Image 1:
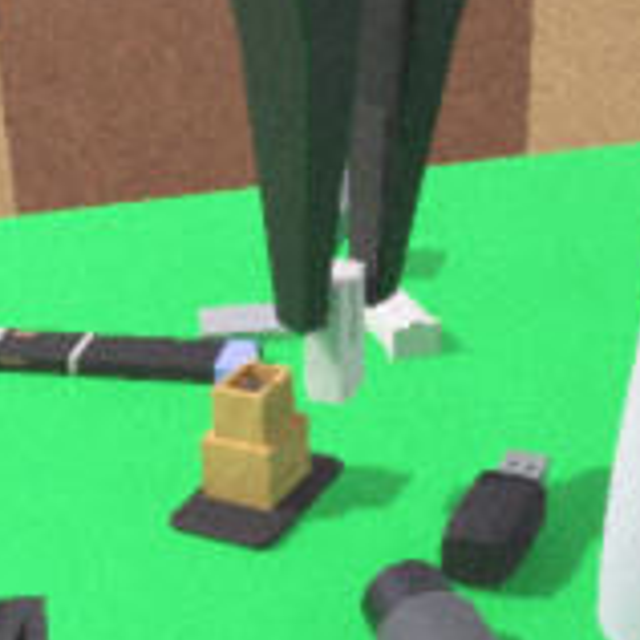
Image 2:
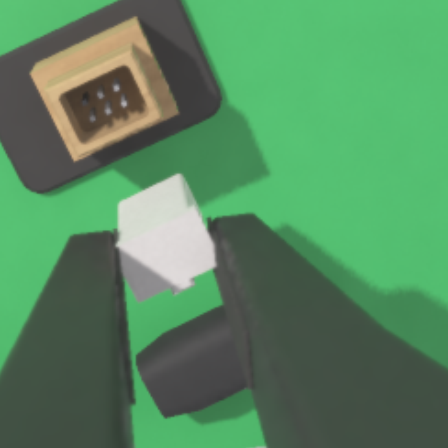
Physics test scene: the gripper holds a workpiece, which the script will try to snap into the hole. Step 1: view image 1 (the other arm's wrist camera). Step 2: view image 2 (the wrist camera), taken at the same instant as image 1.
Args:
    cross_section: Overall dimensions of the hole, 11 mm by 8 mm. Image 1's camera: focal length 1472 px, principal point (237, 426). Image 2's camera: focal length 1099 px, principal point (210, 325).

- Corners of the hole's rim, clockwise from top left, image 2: (56, 95), (127, 62), (151, 114), (81, 146)

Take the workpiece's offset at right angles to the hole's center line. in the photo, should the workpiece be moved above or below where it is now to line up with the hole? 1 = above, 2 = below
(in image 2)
1

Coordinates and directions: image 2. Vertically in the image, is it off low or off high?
Low
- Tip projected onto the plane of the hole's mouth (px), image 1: (335, 391)
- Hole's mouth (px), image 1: (252, 378)
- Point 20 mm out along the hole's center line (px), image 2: (102, 130)
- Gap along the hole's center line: 0.0 cm

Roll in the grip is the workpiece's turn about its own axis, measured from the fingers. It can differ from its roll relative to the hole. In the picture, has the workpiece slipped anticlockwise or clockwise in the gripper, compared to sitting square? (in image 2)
anticlockwise

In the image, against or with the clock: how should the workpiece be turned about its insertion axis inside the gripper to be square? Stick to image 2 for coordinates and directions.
with the clock
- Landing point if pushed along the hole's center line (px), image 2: (160, 209)
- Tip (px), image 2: (160, 209)
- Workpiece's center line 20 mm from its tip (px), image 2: (165, 248)
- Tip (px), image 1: (335, 391)
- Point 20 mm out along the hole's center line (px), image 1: (247, 280)

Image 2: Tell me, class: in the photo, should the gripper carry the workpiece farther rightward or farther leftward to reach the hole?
It should carry it farther leftward.
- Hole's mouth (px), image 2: (104, 105)
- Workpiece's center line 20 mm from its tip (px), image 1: (333, 292)
